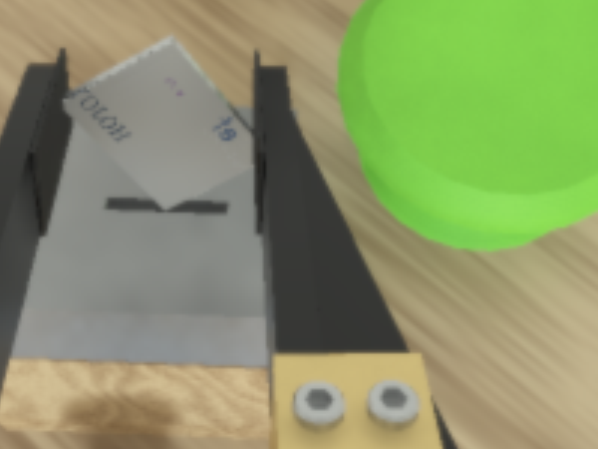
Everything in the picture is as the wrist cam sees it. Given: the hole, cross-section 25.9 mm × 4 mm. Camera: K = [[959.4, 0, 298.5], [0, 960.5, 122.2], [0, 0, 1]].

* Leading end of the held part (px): [217, 181]
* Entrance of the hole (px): [166, 205]
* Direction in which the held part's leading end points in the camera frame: [0.50, 0.63, 0.59]
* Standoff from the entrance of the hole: 18 mm
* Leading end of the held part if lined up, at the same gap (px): [162, 139]
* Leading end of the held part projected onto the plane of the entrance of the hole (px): [218, 249]
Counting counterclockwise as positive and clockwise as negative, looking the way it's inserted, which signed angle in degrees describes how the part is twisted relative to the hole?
4°
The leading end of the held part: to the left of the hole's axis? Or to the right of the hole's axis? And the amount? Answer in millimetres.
Right, 10 mm
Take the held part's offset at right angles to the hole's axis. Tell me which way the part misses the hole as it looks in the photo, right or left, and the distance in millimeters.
Right, 10 millimeters
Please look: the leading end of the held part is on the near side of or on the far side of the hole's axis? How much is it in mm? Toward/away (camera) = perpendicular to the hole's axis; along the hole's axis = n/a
Near side, 14 mm
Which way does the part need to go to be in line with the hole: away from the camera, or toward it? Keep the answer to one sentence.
It needs to go away from the camera.
